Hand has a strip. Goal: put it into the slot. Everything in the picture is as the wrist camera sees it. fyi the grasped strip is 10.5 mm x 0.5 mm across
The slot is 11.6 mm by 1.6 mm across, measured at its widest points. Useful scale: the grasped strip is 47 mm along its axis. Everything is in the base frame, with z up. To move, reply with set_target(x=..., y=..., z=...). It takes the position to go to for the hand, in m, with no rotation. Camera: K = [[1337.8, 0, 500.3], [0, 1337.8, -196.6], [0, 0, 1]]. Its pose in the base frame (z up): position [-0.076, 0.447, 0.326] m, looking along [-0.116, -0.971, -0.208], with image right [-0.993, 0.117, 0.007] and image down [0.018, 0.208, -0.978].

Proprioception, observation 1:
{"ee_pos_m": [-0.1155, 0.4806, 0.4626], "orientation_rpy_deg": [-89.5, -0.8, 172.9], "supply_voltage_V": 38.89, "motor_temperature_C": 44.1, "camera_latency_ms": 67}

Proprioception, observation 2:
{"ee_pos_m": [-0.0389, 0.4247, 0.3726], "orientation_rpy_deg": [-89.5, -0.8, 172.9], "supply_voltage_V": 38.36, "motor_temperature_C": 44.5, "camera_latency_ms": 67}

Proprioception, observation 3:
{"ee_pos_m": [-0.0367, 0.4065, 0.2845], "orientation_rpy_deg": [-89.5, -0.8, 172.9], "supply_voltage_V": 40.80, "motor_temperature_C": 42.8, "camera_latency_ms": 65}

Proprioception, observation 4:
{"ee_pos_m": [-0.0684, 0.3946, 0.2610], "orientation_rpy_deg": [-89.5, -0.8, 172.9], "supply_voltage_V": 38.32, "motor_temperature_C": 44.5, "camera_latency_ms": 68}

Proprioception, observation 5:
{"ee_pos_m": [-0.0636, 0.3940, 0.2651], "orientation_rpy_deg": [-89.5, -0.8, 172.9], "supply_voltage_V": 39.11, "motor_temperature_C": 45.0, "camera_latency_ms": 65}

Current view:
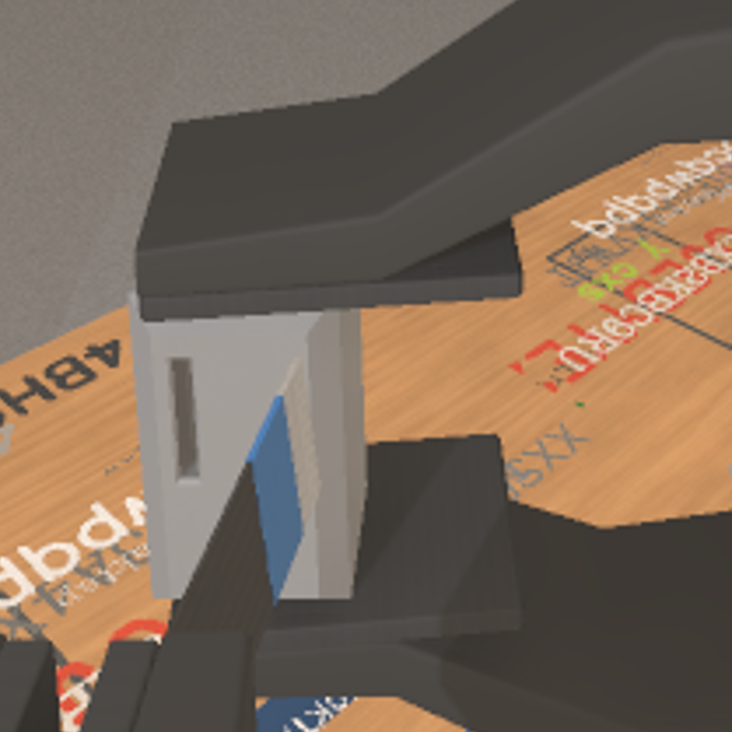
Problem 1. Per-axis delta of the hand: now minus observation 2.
[-0.0247, -0.0307, -0.1075]
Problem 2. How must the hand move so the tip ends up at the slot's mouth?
set_target(x=-0.0528, y=0.3756, z=0.2524)
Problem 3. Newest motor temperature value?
45.0 C
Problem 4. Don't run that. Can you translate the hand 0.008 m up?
set_target(x=-0.0636, y=0.3940, z=0.2731)
